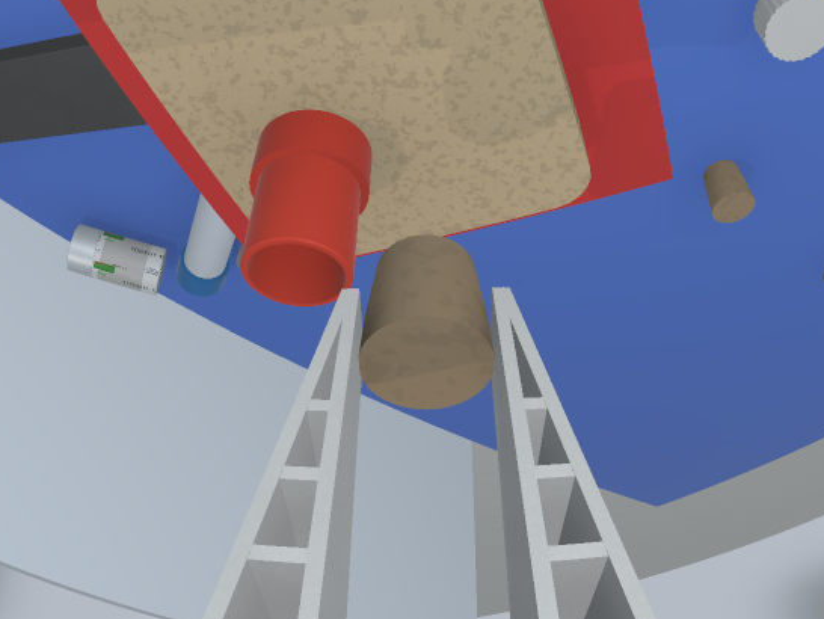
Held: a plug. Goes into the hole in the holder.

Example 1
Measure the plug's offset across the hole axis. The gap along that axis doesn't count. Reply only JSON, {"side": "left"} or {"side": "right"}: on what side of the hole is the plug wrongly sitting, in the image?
{"side": "right"}
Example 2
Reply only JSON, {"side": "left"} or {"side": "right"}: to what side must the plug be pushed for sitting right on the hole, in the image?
{"side": "left"}
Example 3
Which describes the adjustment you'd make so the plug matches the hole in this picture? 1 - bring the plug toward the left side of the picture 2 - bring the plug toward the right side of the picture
1
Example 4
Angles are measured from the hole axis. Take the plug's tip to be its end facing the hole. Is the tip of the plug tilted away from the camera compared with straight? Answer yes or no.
yes
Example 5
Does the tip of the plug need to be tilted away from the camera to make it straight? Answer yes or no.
no
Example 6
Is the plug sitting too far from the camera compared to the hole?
No
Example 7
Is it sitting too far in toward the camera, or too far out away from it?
Too far in toward the camera
